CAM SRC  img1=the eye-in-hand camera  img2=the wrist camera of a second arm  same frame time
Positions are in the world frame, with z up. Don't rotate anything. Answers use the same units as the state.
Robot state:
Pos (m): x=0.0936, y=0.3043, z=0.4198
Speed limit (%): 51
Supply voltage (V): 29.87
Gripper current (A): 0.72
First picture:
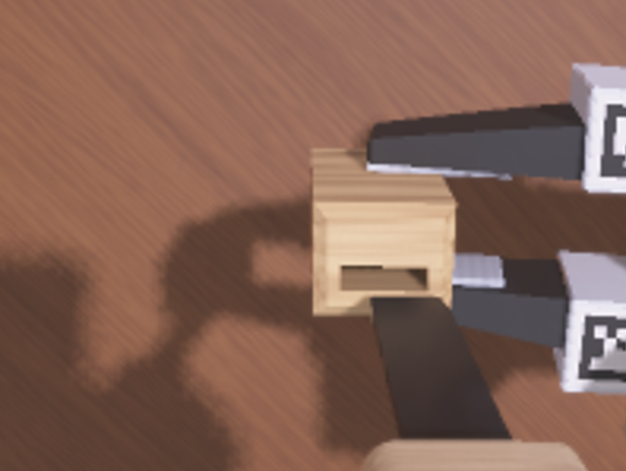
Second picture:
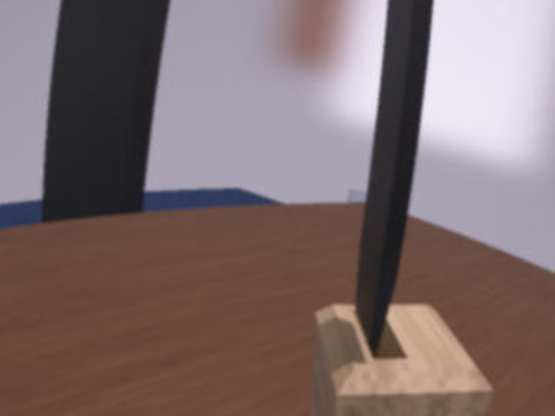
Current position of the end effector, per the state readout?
x=0.0936, y=0.3043, z=0.4198

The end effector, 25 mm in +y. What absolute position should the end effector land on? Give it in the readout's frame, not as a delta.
x=0.0936, y=0.3293, z=0.4198
